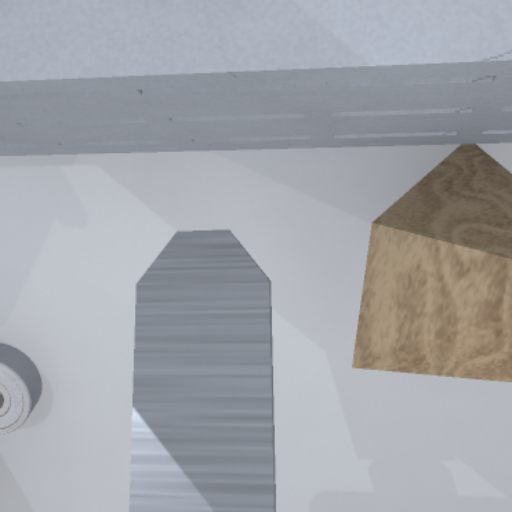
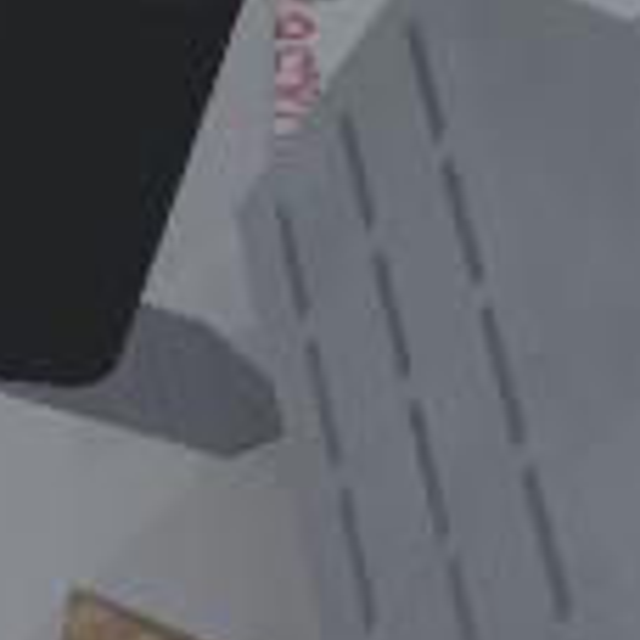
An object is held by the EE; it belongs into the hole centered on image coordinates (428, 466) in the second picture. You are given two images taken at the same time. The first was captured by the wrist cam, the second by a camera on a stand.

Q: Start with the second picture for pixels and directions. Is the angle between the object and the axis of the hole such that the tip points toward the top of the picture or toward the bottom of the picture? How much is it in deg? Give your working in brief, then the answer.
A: Tip at (276, 407)
10 mm back along its center line: (200, 384)
If it were straight, that would be at (199, 383)
The difference has a component of 1.1 px toward the bottom of the picture
At about 8.86 px/mm, that's 1.1 / 8.86 = 0.1 mm
Its back end leans asin(0.1 / 10) = 1° that way, so its tip points toward the top of the picture
So: 1° up
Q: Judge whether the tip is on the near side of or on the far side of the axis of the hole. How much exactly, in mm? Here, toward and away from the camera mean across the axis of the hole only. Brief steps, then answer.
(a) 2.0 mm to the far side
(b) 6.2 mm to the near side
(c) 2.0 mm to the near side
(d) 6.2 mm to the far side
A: The second picture: tip at (276, 407), hole at (428, 466)
The first picture: tip at (203, 230), hole at (235, 117)
Let g be the gap along the axis, d the offset away from the second picture's camera, and s the offset downward in the second picture
s ≈ -1.2 mm
In the second picture it looks 18.5 mm out along the axis: 0.88 g + 0.48 d = 18.5
In the first picture it looks -5.0 mm across the axis (right is positive): -0.66 d + 0.75 s = -5.0
Solving: g = 17.6 mm, d = 6.2 mm
So: d
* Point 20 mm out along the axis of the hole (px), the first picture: (234, 243)
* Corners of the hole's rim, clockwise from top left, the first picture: (167, 117), (303, 113), (304, 117), (171, 121)
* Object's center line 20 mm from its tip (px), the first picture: (202, 364)
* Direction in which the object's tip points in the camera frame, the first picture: [-0.02, -0.96, 0.28]
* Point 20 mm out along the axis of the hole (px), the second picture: (279, 419)
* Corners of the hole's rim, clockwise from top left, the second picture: (418, 392), (450, 528), (438, 543), (406, 407)
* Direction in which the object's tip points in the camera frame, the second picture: [0.78, 0.24, 0.58]
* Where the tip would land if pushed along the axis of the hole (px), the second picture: (406, 449)
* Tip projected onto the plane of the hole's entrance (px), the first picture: (205, 123)
